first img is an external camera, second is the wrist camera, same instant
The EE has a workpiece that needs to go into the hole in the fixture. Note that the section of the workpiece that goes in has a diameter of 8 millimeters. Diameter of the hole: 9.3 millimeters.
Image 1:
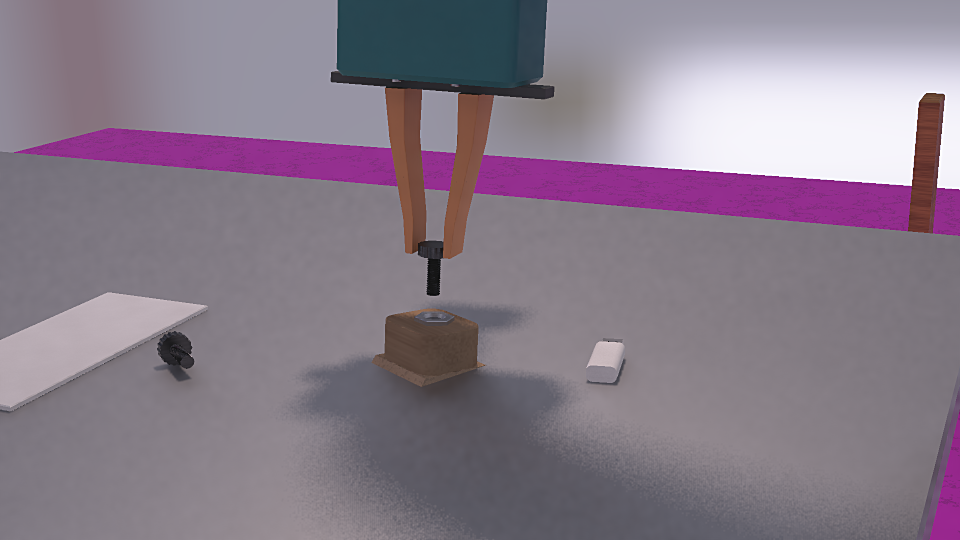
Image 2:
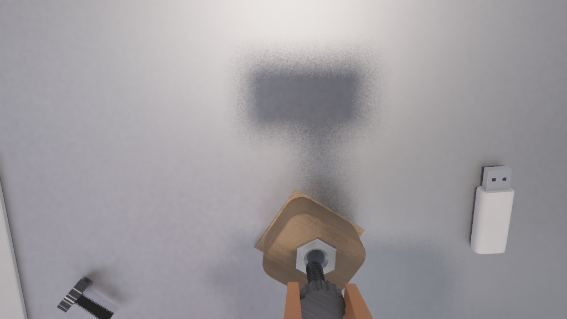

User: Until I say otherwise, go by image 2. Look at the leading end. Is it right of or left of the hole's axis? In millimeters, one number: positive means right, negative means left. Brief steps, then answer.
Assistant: Leading end at [314, 267], hole at [316, 259]
Gap along the axis ≈ 11.9 mm
Pushed straight in, it lands at [311, 254]
Its miss has a component of 3.6 px left
Scale that way ≈ 1.96 px/mm
Offset = 3.6 / 1.96 = 1.8 mm
Final answer: -1.8
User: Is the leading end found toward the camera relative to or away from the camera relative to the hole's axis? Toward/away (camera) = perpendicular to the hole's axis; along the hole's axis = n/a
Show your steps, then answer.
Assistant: Image 2: leading end at [314, 267], hole at [316, 259]
Image 1: leading end at [433, 294], hole at [434, 316]
Let g be the gap along the axis, d the offset away from image 2's camera, and s the offset to the right in image 2
s ≈ -1.8 mm
In image 2 it looks 3.4 mm out along the axis: 0.53 g + 0.85 d + 0.01 s = 3.4
In image 1 it looks 12.5 mm out along the axis: 0.96 g - 0.28 d - 0.04 s = 12.5
Solving: g = 11.9 mm, d = -3.4 mm
Final answer: Toward
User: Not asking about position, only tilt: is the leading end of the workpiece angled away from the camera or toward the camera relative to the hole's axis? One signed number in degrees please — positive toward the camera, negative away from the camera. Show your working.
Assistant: If it were straight, the workpiece would be seen about 33° from end-on
It's seen about 33° from end-on
Its rear end leans 33 - 33 = 0°
Final answer: 0
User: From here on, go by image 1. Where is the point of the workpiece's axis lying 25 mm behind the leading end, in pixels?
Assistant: [434, 252]
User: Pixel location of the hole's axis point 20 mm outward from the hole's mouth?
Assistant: [435, 282]
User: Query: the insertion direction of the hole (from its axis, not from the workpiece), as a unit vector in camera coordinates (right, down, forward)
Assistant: [-0.04, 0.97, 0.24]
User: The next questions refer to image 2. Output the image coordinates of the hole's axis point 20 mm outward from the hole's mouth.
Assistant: [321, 283]
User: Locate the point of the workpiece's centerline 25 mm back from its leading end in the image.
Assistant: [320, 302]
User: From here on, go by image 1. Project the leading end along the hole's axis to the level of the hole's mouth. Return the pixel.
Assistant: [432, 314]
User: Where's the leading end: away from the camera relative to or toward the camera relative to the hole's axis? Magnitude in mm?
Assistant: Away, 3.7 mm
